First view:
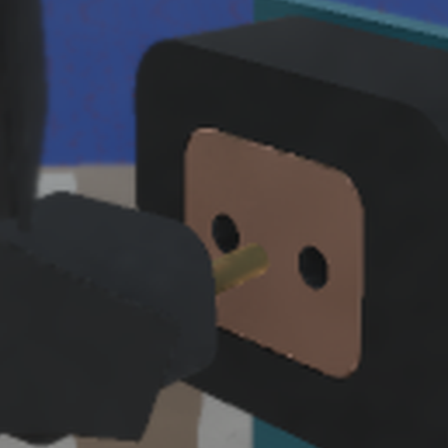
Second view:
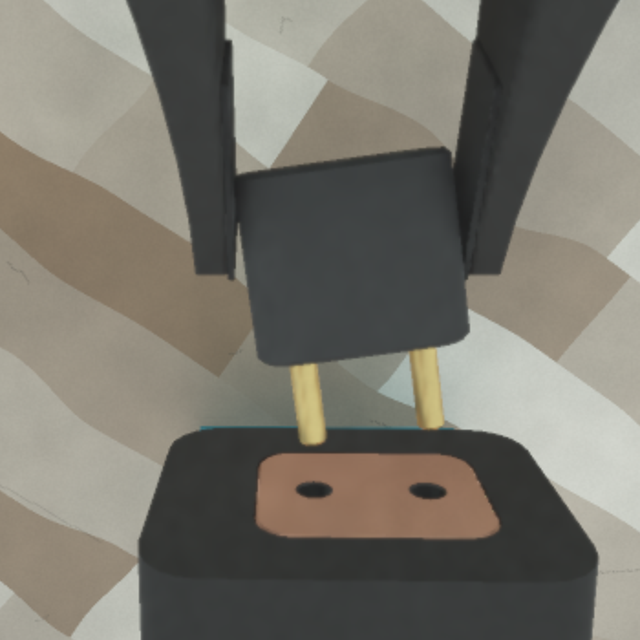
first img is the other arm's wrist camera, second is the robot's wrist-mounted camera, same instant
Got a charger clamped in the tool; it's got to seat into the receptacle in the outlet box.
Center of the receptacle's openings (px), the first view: (268, 250)
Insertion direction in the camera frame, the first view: [0.77, -0.20, 0.61]

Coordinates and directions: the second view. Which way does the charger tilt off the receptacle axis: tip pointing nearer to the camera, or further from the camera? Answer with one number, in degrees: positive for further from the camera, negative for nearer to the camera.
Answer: -2
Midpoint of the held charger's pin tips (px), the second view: (372, 434)
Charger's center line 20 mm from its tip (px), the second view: (357, 312)

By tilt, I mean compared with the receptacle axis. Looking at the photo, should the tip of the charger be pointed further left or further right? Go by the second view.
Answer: It should be pointed further left.
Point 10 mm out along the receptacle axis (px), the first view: (214, 265)
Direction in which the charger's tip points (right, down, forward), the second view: [0.14, 0.98, 0.14]

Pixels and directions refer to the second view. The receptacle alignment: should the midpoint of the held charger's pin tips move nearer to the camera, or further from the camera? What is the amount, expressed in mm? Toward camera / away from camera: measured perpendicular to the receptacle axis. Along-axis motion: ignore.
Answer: 3.8 mm further

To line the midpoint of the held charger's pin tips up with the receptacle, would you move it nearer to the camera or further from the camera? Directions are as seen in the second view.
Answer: Further
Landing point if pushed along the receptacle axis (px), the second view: (370, 500)
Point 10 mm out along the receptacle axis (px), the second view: (372, 434)
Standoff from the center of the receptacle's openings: 11.5 mm
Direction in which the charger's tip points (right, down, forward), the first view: [0.67, -0.28, 0.69]
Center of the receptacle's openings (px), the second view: (370, 490)

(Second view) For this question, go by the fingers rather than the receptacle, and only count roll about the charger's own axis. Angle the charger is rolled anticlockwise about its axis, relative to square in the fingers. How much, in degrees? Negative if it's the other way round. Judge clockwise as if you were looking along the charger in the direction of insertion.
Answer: 0

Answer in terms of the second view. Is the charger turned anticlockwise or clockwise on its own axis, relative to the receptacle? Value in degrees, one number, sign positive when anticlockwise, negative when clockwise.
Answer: 1
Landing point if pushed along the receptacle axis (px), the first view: (270, 226)
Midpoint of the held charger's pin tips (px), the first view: (207, 243)

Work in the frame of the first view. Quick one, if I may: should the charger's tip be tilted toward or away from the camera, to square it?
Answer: Toward

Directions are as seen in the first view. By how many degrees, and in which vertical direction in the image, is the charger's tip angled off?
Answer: 6° up
